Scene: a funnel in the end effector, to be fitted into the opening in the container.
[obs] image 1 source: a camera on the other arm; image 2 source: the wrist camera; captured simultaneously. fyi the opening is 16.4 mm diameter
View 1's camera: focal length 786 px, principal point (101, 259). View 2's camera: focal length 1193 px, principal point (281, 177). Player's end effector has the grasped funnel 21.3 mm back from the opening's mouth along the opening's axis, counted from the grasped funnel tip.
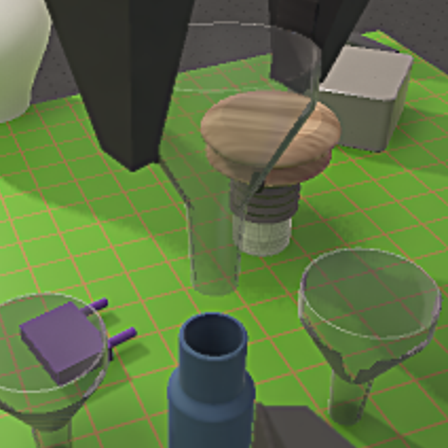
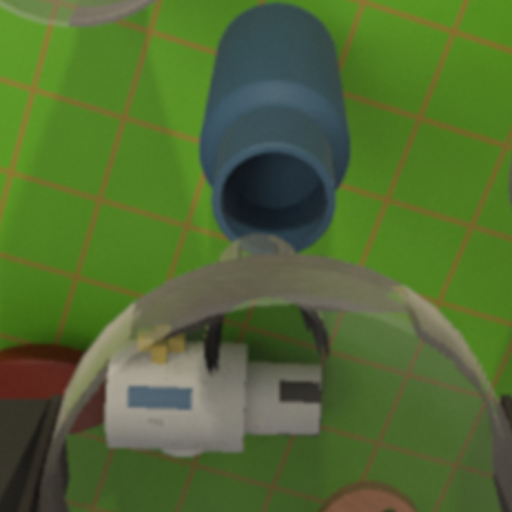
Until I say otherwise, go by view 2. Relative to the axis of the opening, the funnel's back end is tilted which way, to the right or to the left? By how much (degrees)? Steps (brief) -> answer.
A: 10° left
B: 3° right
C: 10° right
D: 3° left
Tip at (259, 274)
50 mm back along its center line: (278, 463)
If it were straight, that would be at (249, 503)
The difference has a component of 28.2 px to the right
At about 10.35 px/mm, that's 28.2 / 10.35 = 2.7 mm
Its back end leans asin(2.7 / 50) = 3° that way, so its tip points to the left
So: B

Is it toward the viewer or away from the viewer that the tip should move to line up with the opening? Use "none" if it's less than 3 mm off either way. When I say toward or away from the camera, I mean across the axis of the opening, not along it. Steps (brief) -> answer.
View 2: tip at (259, 274), opening at (273, 202)
View 1: tip at (214, 282), opening at (213, 334)
Let g be the gap along the axis, d the offset away from view 2's camera, and s the offset to the right in view 2
s ≈ -1.8 mm
In view 2 it looks 9.9 mm out along the axis: 0.39 g + 0.92 d + 0.01 s = 9.9
In view 1 it looks 13.3 mm out along the axis: 0.71 g - 0.52 d + 0.48 s = 13.3
Solving: g = 21.2 mm, d = 1.8 mm
So: none

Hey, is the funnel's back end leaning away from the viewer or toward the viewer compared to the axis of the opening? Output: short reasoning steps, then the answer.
Tip at (259, 274)
50 mm back along its center line: (278, 463)
If it were straight, that would be at (249, 503)
The difference has a component of 38.8 px toward the viewer
At about 8.63 px/mm, that's 38.8 / 8.63 = 4.5 mm
Its back end leans asin(4.5 / 50) = 5° that way, so its tip points away from the viewer
So: toward
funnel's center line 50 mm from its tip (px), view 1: (217, 97)
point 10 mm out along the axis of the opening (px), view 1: (214, 308)
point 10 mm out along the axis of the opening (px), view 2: (273, 229)
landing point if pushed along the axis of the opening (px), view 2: (261, 212)
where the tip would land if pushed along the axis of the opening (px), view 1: (212, 341)

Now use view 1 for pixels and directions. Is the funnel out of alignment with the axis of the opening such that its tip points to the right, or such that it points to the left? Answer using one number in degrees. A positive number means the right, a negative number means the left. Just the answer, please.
1

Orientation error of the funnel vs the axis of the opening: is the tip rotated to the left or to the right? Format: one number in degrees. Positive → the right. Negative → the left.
1
